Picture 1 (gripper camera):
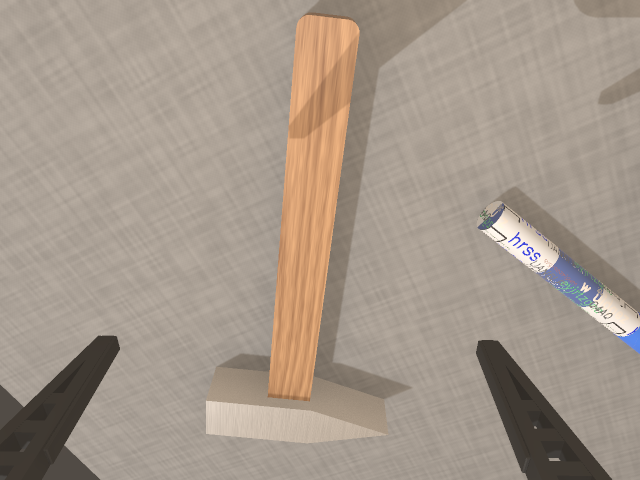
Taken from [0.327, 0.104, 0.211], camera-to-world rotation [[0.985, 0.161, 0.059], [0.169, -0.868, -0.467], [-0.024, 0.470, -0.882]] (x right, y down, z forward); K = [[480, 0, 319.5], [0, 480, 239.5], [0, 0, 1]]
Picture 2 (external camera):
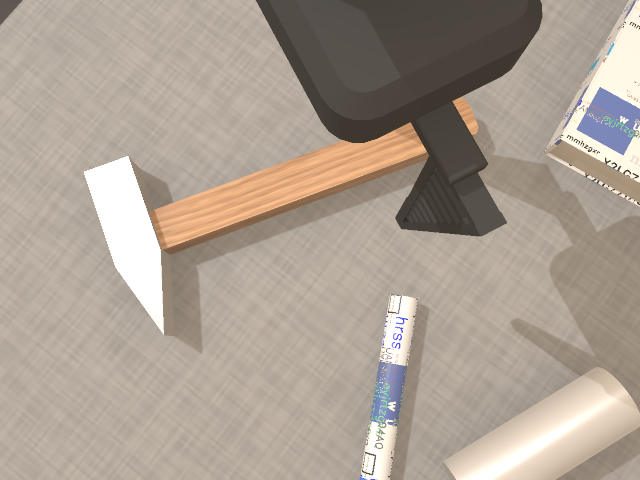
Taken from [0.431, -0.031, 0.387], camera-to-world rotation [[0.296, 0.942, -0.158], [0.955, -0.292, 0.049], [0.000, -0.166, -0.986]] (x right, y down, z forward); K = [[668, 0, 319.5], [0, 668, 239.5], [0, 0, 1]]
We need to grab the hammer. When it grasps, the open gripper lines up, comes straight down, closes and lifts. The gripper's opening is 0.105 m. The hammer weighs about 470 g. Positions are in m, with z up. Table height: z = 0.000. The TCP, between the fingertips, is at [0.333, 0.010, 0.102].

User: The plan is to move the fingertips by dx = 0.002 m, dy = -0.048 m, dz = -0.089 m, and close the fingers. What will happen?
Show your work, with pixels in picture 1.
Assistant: Open fingertips: [194, 300] and [402, 302]
Their height above the table: 0.013 m
Way in: clear.
The fingers overlap it by 0.006 m from their tips.
Width at the pads: 0.023 m
Once gripped, the pads press on it about 5° from head-on.
Weight: about 470 g
Center of mass: [284, 390], 0.063 m horizontally from the middle of where it's gripped
That's more twist than the pads can resist.
Answer: It swings in the fingers, since they grip too far from its center of mass.

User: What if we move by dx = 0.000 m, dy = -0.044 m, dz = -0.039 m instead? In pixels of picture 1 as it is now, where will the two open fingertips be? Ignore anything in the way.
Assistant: [159, 362] and [416, 365]

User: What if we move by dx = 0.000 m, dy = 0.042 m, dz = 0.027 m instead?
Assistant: [61, 269] and [580, 274]

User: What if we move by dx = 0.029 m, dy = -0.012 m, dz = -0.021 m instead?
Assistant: [225, 343] and [529, 346]
